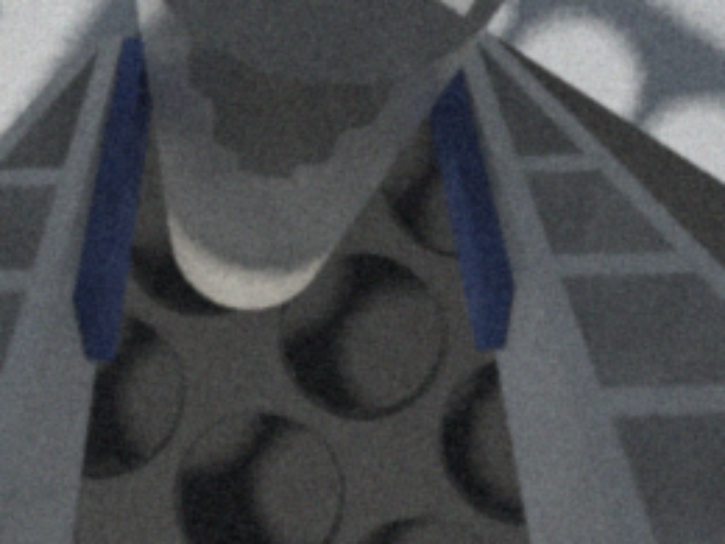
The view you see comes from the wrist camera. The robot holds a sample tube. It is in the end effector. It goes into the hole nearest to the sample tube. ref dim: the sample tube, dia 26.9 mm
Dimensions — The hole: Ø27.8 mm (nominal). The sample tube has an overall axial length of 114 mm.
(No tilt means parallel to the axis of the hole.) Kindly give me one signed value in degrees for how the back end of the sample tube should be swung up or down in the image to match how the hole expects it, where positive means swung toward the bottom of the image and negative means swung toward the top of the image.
+15°
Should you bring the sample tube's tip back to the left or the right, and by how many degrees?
The right, 5°
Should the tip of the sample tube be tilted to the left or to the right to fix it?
The tip should be tilted to the right.
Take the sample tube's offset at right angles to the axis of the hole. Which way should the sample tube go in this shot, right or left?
It should go left.
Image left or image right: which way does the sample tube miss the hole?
Image right
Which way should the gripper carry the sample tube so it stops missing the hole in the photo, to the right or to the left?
It should carry it to the left.
